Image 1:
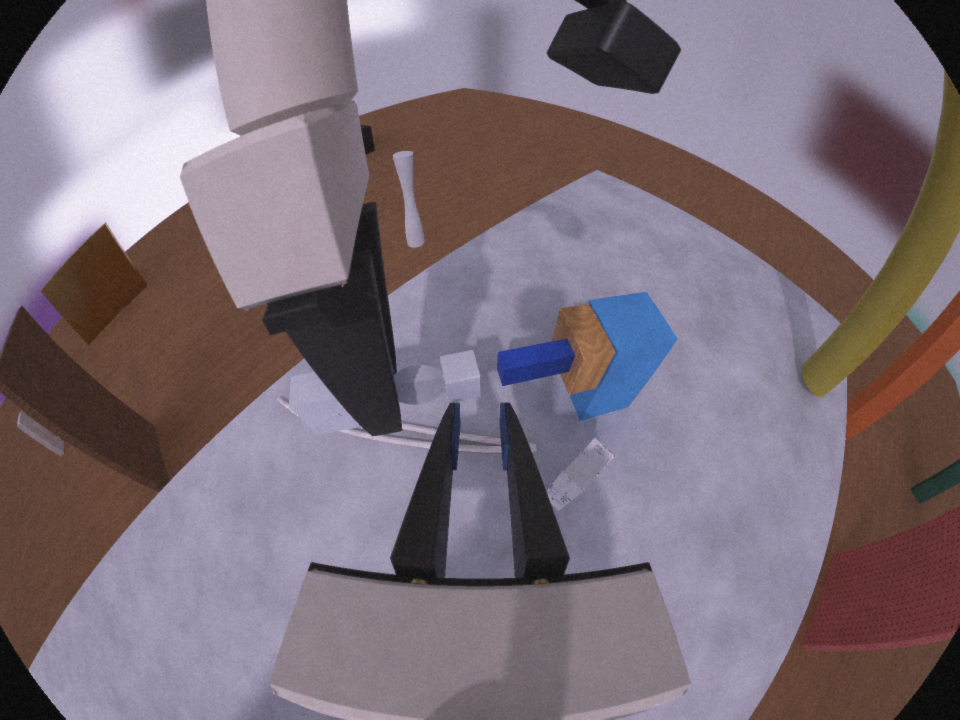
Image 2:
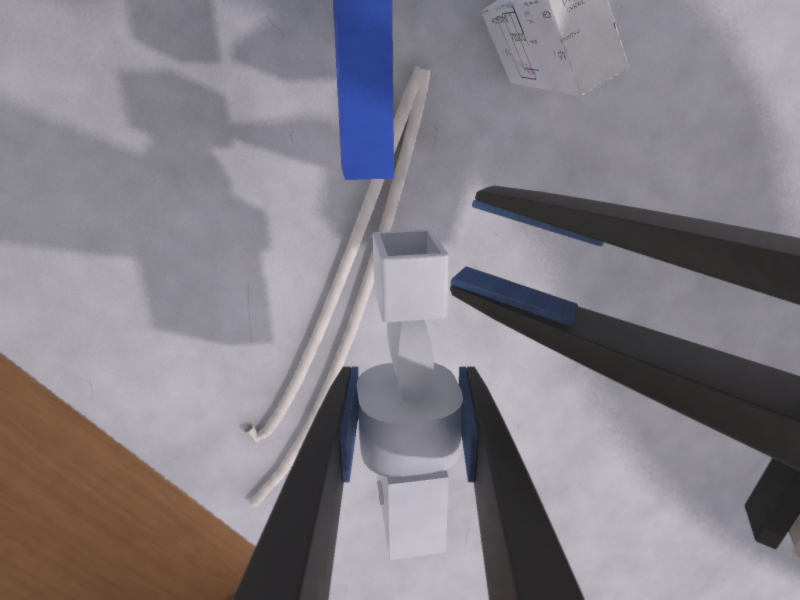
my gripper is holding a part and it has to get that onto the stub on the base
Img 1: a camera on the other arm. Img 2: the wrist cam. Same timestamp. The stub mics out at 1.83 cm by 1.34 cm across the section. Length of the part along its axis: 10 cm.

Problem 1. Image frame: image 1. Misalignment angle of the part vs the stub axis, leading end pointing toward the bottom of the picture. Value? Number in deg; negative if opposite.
0
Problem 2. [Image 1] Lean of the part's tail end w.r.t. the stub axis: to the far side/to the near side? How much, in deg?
0 degrees
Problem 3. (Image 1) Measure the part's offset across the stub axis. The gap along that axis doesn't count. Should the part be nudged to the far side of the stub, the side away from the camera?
Yes
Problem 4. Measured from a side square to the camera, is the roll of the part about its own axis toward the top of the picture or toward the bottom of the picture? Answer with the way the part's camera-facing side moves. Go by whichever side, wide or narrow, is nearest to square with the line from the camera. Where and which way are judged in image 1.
up
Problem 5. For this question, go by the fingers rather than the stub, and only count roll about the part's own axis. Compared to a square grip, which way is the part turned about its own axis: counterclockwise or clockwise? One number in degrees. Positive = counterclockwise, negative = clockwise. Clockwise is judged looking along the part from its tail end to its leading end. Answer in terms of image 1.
-9
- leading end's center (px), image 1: [477, 373]
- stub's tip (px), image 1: [500, 369]
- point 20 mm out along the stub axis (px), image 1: [467, 375]
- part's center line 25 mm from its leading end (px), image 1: [432, 382]
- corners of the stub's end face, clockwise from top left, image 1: [497, 351], [503, 370], [502, 386], [496, 368]
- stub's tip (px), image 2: [366, 172]
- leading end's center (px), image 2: [408, 242]
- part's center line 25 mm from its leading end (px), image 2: [408, 323]
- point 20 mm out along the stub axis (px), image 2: [368, 238]
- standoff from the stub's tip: 16.4 mm
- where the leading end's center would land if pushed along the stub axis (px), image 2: [408, 183]
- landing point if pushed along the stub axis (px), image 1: [505, 368]
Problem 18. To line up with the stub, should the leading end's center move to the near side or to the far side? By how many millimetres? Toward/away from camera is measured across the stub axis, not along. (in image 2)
far side, 14.6 mm
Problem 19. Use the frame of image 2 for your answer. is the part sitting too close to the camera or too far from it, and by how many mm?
too close to the camera, 14.6 mm
